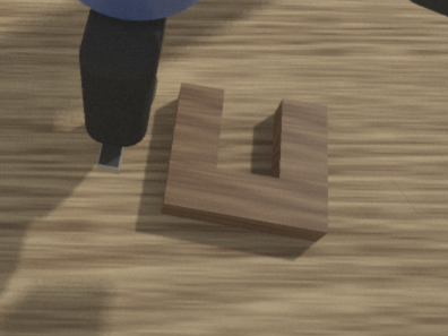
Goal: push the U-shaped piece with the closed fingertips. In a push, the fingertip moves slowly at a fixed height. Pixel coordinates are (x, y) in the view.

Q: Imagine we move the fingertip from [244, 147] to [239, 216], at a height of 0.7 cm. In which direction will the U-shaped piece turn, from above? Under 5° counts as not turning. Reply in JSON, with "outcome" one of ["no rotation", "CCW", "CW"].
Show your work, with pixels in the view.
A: In the view, it goes mostly down.
The center of mass is at [245, 165].
The push's line passes through the center of mass.
Pushing down, through the center of mass, slides it with almost no turn.
Answer: {"outcome": "no rotation"}
